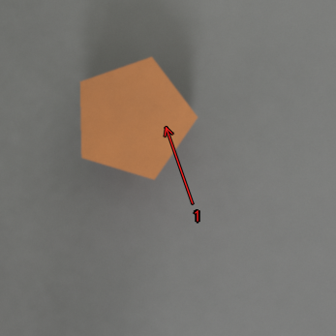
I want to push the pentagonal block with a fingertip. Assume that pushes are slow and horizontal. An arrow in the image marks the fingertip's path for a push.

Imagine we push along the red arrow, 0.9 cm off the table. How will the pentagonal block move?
It slides, and turns counterclockwise by about 15° (seen from above).
